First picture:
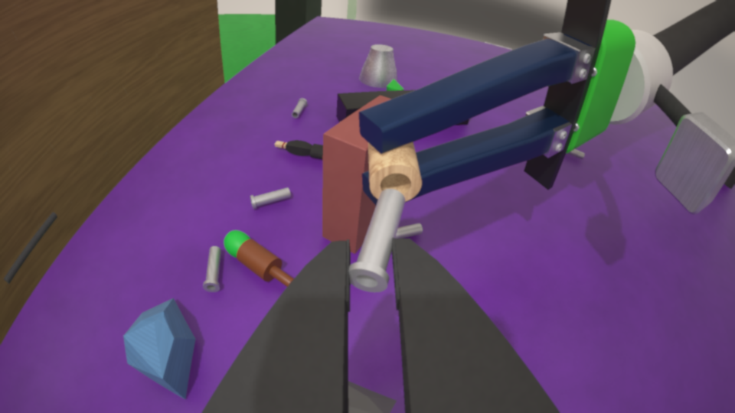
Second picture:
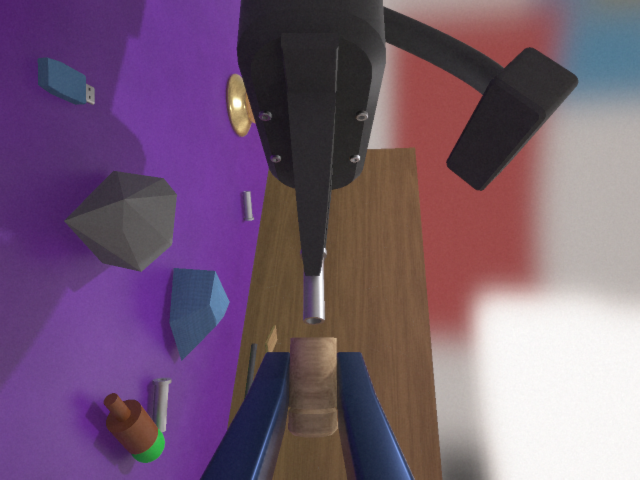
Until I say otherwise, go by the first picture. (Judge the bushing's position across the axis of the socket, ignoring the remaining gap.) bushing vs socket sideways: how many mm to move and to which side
1.5 mm, right

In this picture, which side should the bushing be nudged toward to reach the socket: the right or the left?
It should be nudged toward the right.

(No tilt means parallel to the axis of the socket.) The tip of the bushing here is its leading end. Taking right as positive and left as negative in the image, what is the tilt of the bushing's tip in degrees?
16°

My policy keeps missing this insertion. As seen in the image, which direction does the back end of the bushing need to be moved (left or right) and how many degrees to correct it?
Right, 16 degrees

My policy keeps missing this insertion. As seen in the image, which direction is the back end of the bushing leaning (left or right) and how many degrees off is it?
Left, 16 degrees
